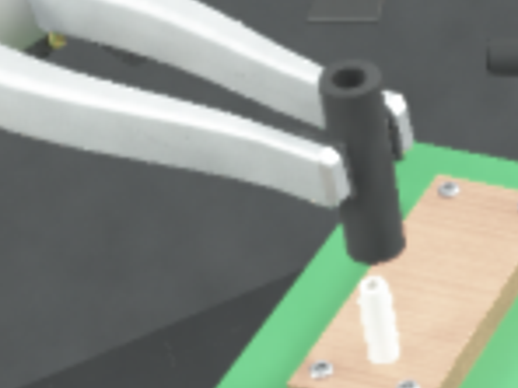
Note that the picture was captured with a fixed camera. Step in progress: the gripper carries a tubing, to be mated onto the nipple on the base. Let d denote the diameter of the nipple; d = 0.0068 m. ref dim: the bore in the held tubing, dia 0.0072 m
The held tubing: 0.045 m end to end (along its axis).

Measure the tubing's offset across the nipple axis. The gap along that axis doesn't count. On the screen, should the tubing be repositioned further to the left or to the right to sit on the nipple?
It should be repositioned further to the left.
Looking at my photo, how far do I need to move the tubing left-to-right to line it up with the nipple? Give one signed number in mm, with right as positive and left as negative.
-2.1 mm
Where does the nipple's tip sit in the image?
[372, 285]
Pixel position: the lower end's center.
[376, 246]
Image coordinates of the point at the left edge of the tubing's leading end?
[346, 251]
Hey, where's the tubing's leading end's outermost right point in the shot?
[406, 242]
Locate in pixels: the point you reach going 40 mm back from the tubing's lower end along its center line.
[352, 96]
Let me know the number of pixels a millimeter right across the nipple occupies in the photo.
4.8
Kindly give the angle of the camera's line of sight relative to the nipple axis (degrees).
50 degrees
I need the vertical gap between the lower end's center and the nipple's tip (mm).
11.8 mm
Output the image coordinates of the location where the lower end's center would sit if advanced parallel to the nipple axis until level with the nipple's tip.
[383, 288]
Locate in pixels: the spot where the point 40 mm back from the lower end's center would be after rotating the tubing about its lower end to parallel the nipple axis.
[350, 96]
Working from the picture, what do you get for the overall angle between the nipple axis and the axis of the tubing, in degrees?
0 degrees
